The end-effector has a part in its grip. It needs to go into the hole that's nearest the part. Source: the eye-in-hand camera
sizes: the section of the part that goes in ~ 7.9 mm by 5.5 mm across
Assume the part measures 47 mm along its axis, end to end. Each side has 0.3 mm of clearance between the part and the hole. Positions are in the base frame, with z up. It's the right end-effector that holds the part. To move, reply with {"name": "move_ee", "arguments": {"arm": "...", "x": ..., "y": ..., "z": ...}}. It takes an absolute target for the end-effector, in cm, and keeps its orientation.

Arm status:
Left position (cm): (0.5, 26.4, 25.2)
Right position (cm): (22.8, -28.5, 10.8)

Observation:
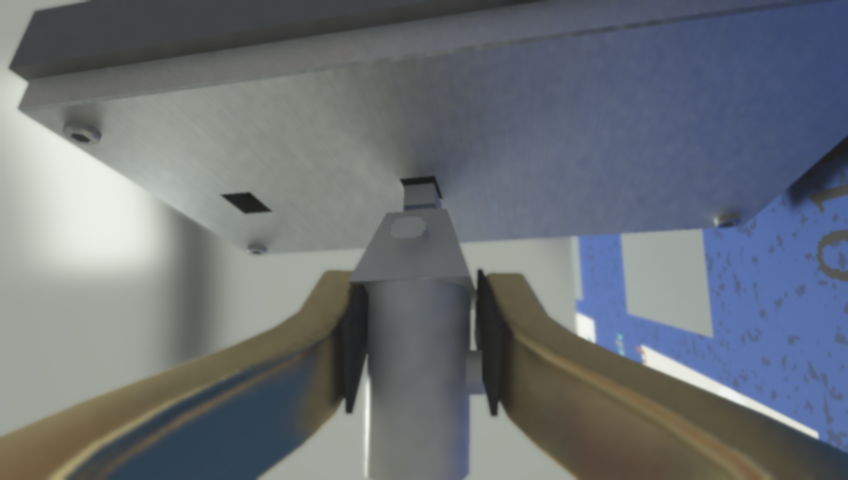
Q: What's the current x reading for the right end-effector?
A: 22.8 cm
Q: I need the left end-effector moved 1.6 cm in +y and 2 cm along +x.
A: {"name": "move_ee", "arguments": {"arm": "left", "x": 2.5, "y": 28.0, "z": 25.2}}
